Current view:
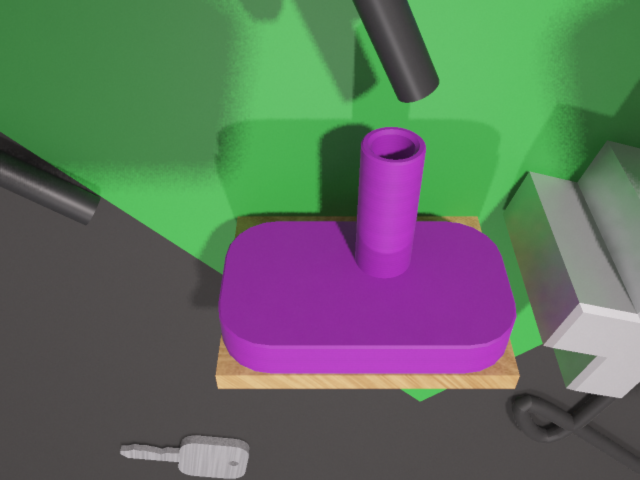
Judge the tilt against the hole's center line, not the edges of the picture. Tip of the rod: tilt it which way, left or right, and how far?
26° to the left

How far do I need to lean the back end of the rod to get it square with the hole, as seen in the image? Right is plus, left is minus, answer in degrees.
26°

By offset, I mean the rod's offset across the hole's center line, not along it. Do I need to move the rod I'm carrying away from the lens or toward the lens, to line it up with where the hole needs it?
I need to move it away from the lens.

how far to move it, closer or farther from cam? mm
farther, 0.9 mm

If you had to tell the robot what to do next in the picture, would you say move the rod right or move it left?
I'd say move it left.
